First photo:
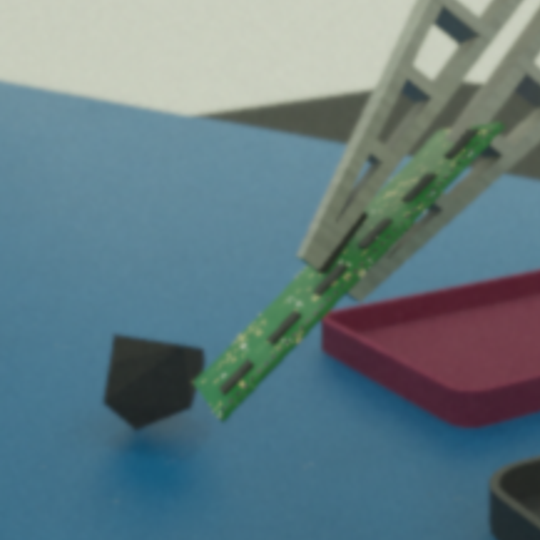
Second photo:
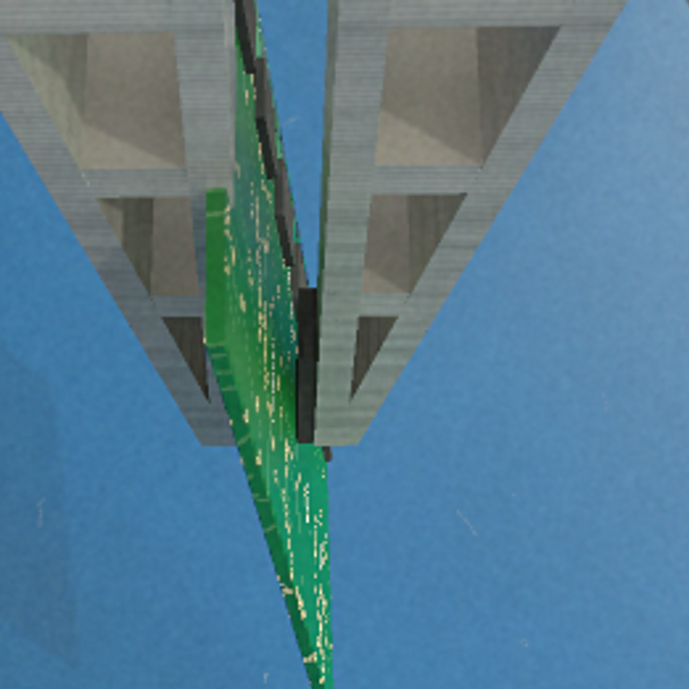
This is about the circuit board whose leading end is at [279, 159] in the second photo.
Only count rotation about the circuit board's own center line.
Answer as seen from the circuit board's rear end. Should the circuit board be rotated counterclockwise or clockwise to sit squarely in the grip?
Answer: clockwise

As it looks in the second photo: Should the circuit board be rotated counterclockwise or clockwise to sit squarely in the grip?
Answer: clockwise

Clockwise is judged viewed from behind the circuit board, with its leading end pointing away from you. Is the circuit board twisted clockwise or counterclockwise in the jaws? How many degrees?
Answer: counterclockwise, 8 degrees

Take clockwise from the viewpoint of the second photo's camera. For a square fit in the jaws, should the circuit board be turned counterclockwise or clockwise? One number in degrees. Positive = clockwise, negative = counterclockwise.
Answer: 8
